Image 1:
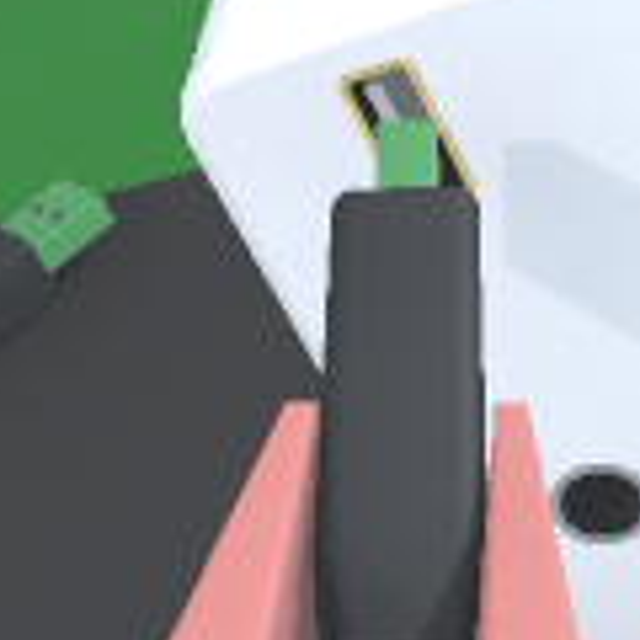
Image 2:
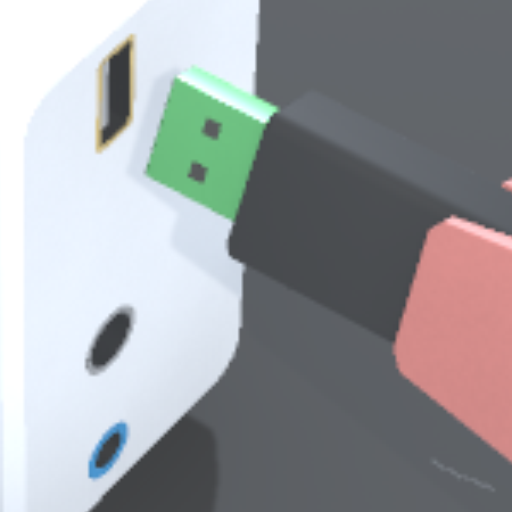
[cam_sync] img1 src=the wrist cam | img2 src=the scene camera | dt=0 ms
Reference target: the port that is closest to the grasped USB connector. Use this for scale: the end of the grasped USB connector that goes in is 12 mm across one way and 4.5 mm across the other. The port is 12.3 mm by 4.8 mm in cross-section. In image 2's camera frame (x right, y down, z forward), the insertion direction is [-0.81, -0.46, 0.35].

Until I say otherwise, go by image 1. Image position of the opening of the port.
(407, 137)
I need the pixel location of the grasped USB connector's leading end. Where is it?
(409, 185)
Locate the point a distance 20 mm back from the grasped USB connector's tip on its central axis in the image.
(408, 357)
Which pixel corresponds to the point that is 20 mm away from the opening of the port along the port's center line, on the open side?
(380, 297)
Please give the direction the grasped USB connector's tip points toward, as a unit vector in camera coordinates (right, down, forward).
[-0.06, -0.47, 0.88]
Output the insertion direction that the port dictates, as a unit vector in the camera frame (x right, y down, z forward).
[0.03, -0.46, 0.89]
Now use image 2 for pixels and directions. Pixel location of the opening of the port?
(115, 94)
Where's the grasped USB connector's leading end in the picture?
(168, 119)
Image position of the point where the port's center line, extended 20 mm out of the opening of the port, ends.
(270, 182)
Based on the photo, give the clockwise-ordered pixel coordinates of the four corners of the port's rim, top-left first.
(101, 65), (130, 39), (128, 121), (100, 148)
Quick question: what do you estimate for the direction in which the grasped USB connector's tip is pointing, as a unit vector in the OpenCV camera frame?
[-0.85, -0.45, 0.28]
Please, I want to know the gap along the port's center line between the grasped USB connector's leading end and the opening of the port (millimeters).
6
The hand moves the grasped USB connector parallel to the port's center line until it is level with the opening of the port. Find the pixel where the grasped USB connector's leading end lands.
(119, 91)
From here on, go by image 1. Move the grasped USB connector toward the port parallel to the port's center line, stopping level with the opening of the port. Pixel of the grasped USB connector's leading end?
(417, 136)
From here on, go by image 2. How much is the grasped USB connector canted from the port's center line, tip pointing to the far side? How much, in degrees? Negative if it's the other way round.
-5
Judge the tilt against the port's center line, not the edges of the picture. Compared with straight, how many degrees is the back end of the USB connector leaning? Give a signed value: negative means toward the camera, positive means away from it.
+5°
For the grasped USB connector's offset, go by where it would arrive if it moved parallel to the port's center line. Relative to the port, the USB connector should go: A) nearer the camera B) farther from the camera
A
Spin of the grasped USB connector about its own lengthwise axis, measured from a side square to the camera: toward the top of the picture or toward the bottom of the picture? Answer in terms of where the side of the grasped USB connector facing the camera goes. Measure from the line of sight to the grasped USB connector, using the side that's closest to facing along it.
down
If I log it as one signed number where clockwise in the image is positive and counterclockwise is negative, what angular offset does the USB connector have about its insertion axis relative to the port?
22°
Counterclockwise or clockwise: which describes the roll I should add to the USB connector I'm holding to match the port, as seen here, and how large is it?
Counterclockwise, 22°.
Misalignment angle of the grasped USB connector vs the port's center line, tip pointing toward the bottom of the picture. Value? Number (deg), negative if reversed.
2
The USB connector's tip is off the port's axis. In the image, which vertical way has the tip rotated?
Down
